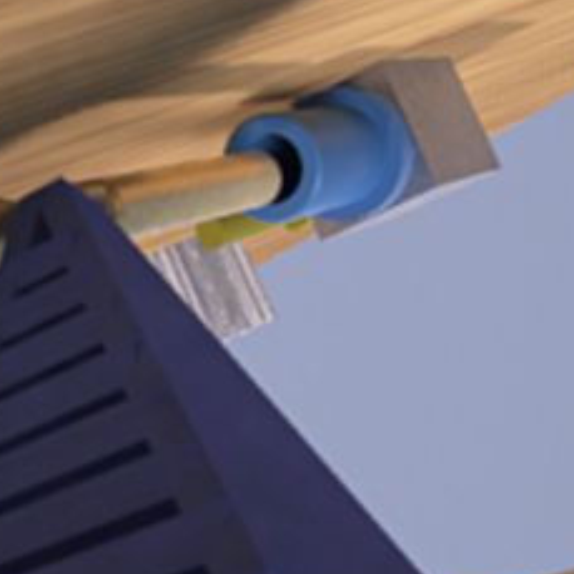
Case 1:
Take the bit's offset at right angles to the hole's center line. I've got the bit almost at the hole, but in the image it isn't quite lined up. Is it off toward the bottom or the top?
bottom
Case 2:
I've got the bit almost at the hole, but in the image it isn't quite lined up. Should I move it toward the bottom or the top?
top
